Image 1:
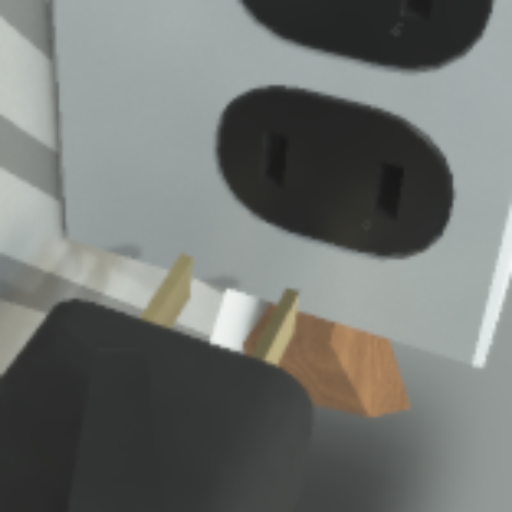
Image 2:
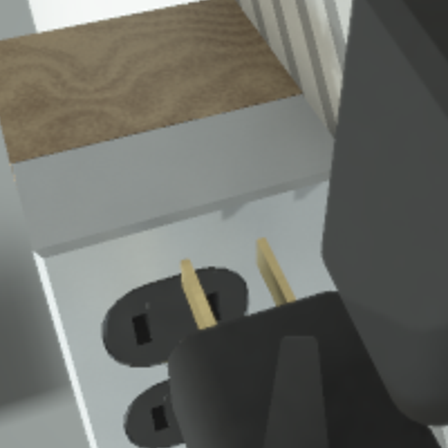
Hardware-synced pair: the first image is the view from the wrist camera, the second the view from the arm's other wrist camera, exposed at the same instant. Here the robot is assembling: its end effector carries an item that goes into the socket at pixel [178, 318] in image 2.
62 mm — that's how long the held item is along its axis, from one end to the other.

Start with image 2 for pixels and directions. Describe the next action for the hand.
Swing the item's back end 5° nearer to the camera, pivoting on its tip. Shift the item 11 mm to the left and 14 mm further from the camera. Then push it straight in.
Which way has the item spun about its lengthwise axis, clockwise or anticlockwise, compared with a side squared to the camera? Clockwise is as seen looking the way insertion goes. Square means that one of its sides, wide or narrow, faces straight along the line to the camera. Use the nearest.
Clockwise
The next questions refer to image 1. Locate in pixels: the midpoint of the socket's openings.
[329, 175]
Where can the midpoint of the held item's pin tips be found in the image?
[238, 290]
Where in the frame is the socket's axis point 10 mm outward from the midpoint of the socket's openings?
[300, 235]
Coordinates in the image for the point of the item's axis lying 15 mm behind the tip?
[188, 377]
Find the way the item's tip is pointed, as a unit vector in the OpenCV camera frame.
[0.40, -0.50, 0.77]
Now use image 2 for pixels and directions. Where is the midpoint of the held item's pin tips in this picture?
[223, 259]
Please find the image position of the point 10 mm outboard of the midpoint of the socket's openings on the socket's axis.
[194, 360]
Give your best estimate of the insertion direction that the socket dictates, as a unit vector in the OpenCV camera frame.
[-0.39, -0.59, 0.71]
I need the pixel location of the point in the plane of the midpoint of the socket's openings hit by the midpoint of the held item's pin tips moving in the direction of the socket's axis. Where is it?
[213, 239]
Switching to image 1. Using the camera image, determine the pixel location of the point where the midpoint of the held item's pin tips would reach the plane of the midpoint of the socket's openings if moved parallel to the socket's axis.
[253, 261]
